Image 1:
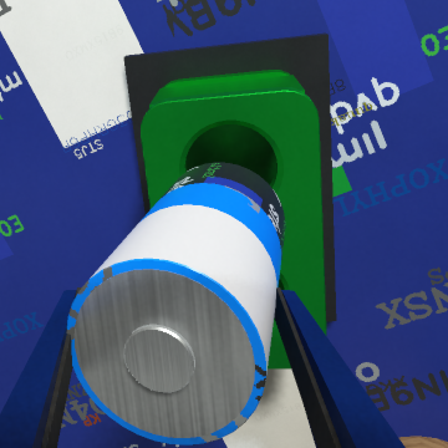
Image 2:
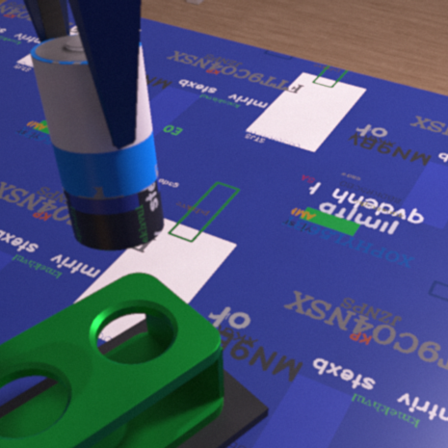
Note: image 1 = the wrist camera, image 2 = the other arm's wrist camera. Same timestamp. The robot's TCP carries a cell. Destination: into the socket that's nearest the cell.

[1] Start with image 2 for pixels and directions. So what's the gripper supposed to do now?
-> Tilt the cell's rear end 10° nearer to the camera, pivoting on its tip. Shift the cell 2.1 mm to the left and 3.9 mm nearer to the camera. Then guide it straight in.
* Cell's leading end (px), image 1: [222, 221]
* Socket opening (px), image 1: [230, 170]
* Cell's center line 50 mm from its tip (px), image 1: [176, 319]
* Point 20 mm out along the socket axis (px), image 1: [231, 190]
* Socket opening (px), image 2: [134, 331]
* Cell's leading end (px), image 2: [119, 227]
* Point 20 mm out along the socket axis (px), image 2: [127, 297]
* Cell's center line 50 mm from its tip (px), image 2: [93, 84]
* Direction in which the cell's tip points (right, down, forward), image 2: [0.02, 0.74, 0.67]
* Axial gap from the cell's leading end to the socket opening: 51.3 mm
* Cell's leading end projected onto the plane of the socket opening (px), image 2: [137, 323]
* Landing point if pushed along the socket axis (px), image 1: [223, 161]
